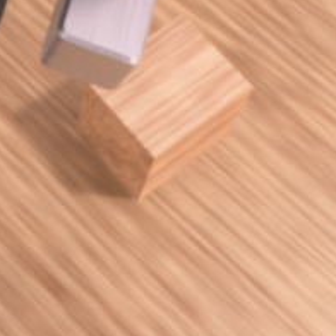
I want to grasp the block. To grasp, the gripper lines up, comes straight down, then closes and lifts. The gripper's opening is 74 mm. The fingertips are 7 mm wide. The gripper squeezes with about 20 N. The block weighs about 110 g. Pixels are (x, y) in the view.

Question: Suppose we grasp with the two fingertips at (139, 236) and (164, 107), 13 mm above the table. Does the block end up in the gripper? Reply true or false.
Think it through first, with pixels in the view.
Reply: Way in: a finger hits the block at (187, 70).
Answer: false
